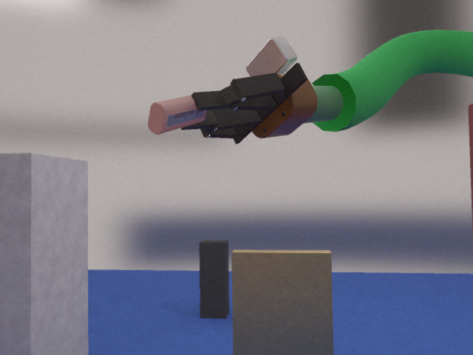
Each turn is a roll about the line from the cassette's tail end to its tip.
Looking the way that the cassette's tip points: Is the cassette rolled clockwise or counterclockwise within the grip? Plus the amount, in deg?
Clockwise, 31 deg
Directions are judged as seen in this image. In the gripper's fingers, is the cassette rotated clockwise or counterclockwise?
Counterclockwise
